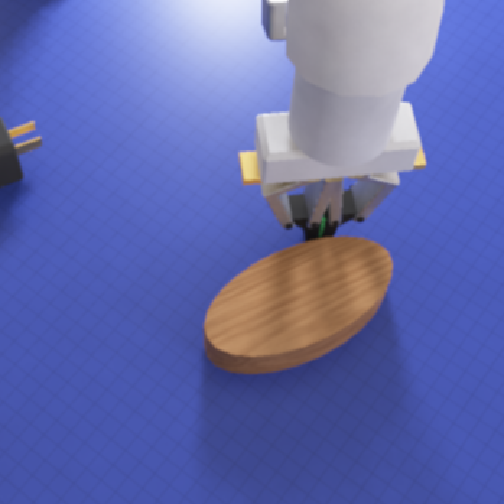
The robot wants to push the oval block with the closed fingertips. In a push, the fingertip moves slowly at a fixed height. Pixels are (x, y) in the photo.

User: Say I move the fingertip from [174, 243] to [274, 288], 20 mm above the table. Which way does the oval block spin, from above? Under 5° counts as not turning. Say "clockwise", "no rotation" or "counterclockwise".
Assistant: no rotation
